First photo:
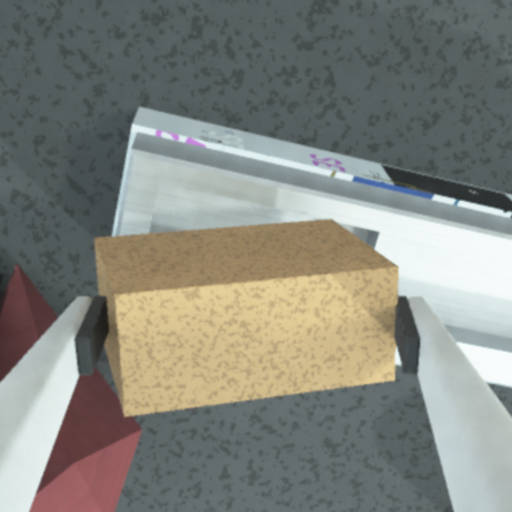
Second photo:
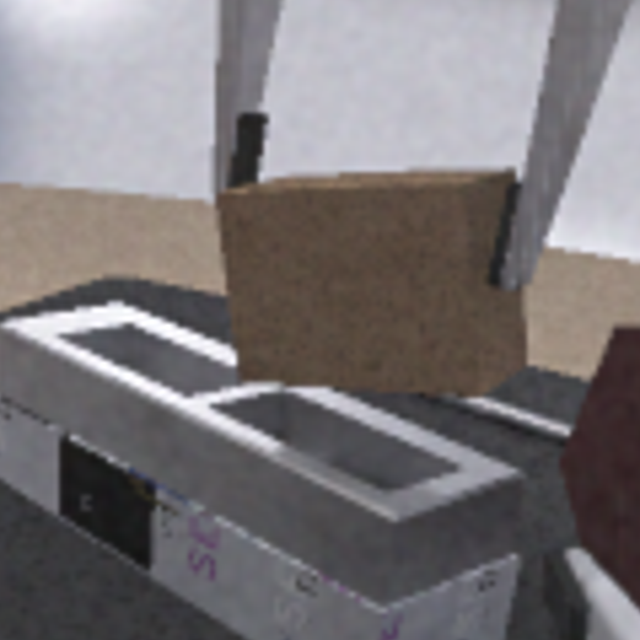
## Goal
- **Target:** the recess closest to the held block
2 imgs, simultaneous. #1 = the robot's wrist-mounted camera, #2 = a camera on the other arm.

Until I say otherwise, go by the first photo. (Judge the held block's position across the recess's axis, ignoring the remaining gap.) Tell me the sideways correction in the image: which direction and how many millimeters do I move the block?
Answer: Right, 8.3 mm
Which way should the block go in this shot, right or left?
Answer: It should go right.
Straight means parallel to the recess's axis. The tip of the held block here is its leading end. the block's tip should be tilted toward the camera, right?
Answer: yes
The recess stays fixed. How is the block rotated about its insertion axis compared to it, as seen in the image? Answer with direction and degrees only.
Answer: counterclockwise 14 degrees
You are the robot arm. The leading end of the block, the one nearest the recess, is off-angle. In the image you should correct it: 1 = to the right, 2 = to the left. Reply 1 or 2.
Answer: 1
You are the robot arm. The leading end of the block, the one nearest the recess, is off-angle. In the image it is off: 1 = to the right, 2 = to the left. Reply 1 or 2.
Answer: 2
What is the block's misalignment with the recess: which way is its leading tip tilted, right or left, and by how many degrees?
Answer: Left, 12 degrees
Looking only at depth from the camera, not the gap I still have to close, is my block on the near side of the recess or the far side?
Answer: It's on the near side.
